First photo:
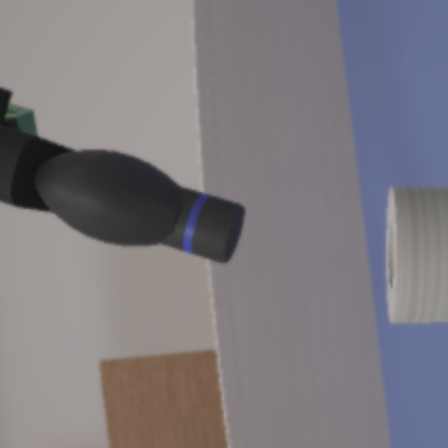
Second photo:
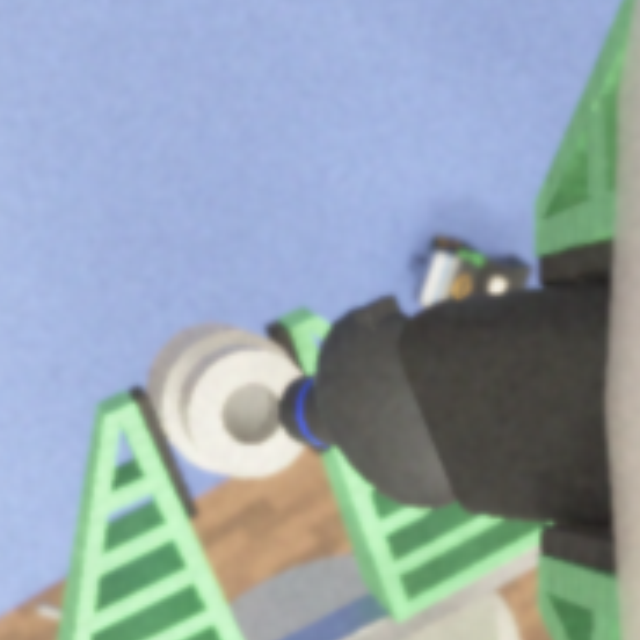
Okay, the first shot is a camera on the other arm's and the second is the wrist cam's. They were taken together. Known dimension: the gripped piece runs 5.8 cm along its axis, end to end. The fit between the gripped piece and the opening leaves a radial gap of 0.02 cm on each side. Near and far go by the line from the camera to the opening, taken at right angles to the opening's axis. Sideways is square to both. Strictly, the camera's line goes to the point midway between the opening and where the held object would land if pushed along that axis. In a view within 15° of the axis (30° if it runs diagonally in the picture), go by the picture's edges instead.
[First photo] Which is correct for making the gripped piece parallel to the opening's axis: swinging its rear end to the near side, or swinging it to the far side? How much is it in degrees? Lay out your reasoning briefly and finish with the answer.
If it were straight, the gripped piece would be seen about 99° from end-on
It's seen about 101° from end-on
Its rear end leans 101 - 99 = 2° to the far side, so its tip points to the near side
Final answer: 2° to the near side
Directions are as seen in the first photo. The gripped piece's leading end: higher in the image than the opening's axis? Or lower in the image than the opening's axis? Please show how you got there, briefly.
Tip at (234, 234), opening at (391, 254)
Gap along the axis ≈ 18.1 mm
Pushed straight in, it lands at (389, 234)
Its miss has a component of 20.0 px toward the top of the picture
Scale that way ≈ 8.71 px/mm
Offset = 20.0 / 8.71 = 2.3 mm
Final answer: higher
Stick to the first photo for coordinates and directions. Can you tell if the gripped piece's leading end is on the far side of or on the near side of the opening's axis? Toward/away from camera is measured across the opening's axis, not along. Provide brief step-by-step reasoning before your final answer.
The first photo: tip at (234, 234), opening at (391, 254)
The second photo: tip at (306, 409), opening at (252, 414)
Let g be the gap along the axis, d the offset away from the first photo's camera, and s the offset downward in the first photo
s ≈ -2.3 mm
In the first photo it looks 18.3 mm out along the axis: 1.0 g + 0.08 d = 18.3
In the second photo it looks 4.4 mm out along the axis: 0.3 g - 0.8 d - 0.52 s = 4.4
Solving: g = 18.1 mm, d = 2.8 mm
Final answer: far side
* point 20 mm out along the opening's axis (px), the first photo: (214, 254)
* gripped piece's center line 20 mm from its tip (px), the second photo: (426, 408)
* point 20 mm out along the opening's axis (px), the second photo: (302, 446)
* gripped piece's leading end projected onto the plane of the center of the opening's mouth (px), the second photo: (260, 385)
